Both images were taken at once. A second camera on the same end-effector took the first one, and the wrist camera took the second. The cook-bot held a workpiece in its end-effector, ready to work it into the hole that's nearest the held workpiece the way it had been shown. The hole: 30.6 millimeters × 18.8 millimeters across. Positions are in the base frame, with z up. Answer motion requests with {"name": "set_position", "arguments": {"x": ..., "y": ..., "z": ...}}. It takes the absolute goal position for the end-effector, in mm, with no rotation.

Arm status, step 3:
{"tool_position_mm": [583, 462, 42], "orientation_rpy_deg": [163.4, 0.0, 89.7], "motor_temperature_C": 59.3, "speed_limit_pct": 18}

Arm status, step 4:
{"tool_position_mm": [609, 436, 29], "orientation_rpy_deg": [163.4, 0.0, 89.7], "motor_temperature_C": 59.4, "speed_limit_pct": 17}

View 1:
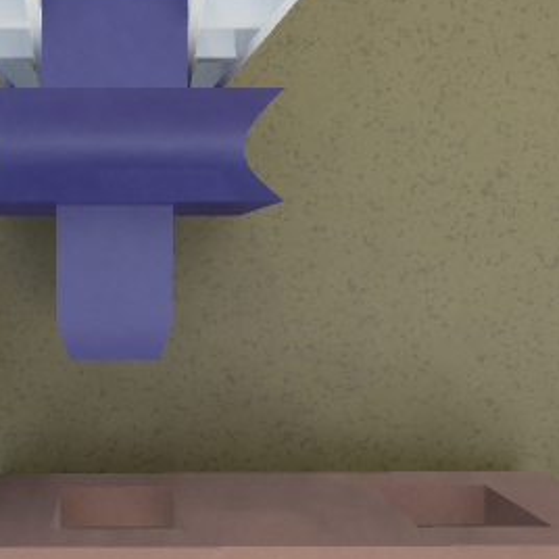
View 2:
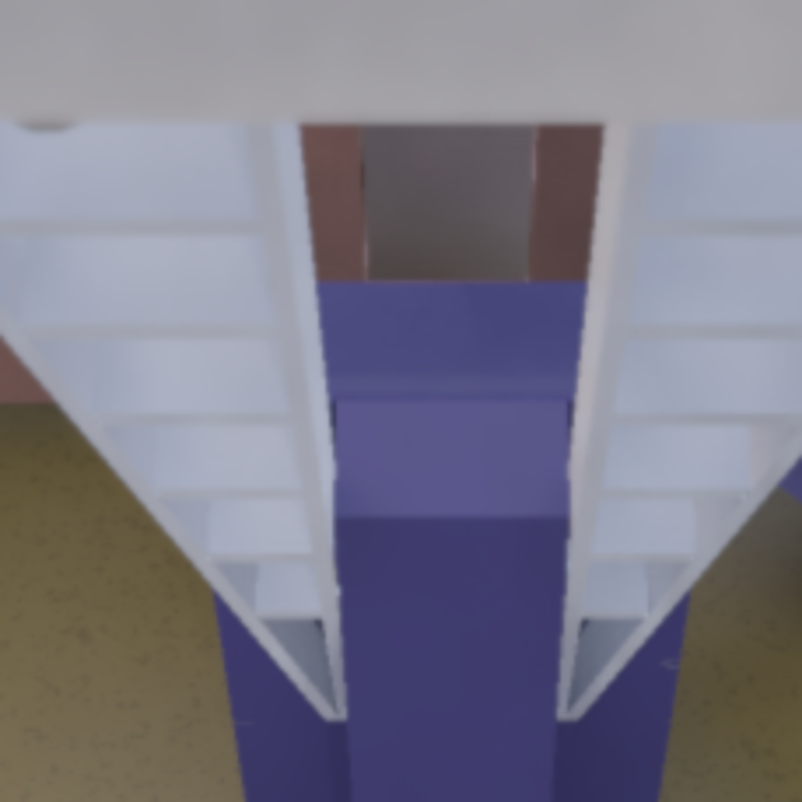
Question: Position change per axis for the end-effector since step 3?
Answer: [26, -26, -13]

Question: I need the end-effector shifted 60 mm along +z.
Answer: {"name": "set_position", "arguments": {"x": 609, "y": 436, "z": 89}}
